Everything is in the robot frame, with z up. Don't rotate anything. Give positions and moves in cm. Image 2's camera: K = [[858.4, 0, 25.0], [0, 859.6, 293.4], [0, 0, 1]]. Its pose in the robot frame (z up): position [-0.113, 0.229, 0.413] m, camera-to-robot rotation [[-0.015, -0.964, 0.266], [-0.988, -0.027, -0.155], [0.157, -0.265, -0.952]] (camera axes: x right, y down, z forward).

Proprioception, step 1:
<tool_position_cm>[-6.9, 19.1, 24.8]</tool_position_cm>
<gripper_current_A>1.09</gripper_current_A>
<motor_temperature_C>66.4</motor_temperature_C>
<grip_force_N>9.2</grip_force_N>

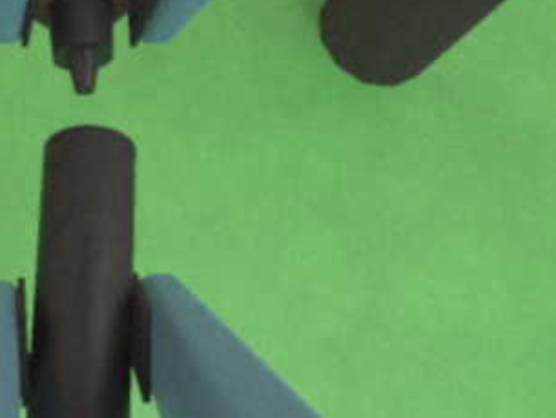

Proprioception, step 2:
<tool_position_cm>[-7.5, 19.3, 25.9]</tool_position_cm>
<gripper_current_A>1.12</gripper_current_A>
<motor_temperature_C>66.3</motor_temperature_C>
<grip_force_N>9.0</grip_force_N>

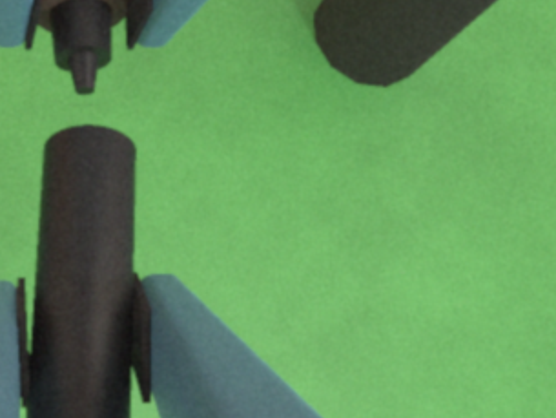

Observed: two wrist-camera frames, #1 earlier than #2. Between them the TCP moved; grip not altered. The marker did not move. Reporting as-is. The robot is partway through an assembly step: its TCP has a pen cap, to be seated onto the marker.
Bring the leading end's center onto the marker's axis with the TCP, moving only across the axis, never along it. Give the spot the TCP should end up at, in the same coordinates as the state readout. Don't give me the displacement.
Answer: [-7.4, 19.1, 25.0]
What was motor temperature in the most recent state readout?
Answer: 66.3 C
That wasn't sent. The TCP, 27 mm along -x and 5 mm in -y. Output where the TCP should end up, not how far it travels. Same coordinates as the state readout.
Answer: [-10.2, 18.8, 25.9]
